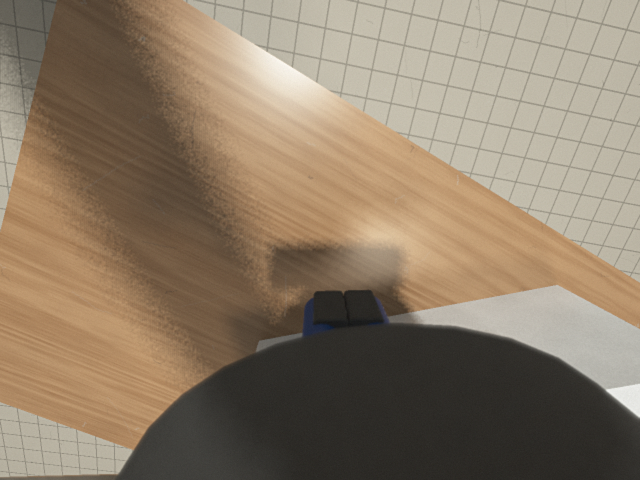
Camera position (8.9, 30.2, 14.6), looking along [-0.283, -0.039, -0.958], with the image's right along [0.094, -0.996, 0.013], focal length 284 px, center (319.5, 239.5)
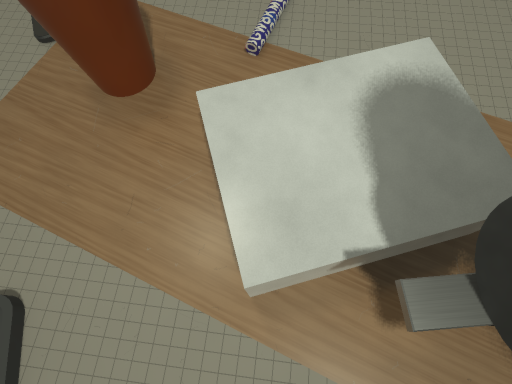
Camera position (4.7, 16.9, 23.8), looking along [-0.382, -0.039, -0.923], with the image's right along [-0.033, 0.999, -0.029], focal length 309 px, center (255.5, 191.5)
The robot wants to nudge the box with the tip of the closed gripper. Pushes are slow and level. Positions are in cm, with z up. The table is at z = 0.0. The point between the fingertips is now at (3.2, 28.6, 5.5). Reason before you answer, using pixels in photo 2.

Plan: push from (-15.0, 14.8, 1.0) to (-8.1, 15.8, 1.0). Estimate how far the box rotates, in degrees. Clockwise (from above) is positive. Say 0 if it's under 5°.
Center of mass: (340, 166)
Path: (247, 89) to (255, 155)
Looking along the push, its line passes 6.0 cm right of the center of mass.
Pushing on the right turns it counterclockwise.
Answer: -17
